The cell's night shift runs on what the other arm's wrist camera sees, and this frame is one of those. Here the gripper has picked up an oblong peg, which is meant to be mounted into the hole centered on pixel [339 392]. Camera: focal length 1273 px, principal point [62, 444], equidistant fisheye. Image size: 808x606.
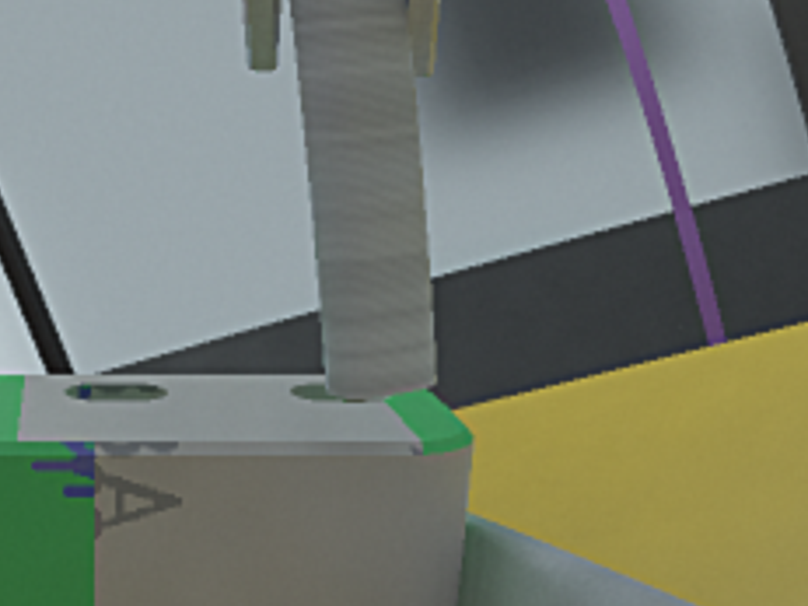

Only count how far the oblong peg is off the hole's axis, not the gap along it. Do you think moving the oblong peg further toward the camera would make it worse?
Yes
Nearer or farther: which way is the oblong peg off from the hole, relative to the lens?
Nearer
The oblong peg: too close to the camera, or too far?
Too close
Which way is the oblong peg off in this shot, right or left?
It's off to the right.
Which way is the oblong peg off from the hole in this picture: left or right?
right
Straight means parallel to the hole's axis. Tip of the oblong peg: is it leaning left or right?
Right.
